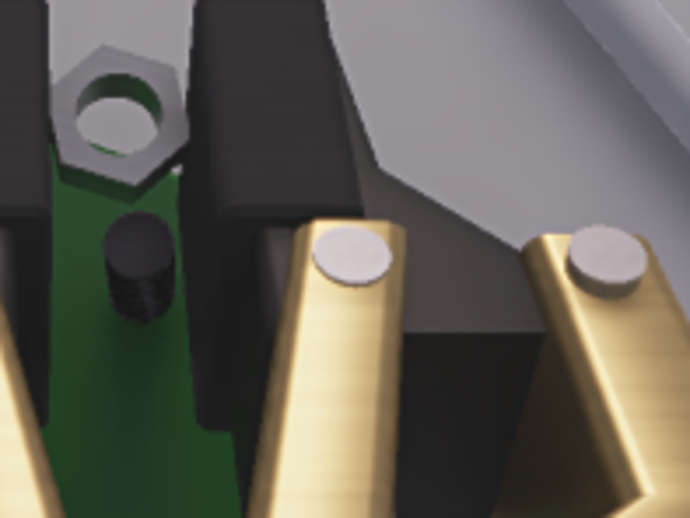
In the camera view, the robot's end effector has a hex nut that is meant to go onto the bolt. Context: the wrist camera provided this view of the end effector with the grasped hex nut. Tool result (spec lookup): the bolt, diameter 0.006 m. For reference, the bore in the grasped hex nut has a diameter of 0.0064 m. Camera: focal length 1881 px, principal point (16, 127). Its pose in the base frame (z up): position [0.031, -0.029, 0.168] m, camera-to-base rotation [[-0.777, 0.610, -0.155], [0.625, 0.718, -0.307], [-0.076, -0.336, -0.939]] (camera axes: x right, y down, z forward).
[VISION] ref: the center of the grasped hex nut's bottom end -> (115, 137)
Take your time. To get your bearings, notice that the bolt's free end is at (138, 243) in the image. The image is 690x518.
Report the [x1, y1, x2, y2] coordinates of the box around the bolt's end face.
[103, 209, 174, 278]

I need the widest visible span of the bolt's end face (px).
71 px

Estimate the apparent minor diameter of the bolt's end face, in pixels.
68 px

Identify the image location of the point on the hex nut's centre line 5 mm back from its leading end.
(118, 114)

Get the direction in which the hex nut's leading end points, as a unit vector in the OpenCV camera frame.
[0.00, 0.33, 0.94]

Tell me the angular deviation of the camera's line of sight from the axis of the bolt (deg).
16°

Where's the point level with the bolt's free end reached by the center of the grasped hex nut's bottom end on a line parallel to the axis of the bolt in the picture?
(119, 195)

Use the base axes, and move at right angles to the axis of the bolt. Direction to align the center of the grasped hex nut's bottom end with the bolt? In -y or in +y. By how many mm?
+y, 4.2 mm

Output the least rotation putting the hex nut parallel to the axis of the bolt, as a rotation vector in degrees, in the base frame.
[3, 3, 0]

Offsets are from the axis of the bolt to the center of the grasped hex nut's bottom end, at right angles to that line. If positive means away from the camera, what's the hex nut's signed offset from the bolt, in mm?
+4.3 mm

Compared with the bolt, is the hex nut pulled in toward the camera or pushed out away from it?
Pushed out

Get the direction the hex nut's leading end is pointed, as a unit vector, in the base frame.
[0.06, -0.05, -1.00]

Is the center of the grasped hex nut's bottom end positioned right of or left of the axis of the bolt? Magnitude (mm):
Left, 1.3 mm

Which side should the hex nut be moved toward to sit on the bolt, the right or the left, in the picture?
right

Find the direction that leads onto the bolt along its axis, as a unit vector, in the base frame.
[0.00, 0.00, -1.00]
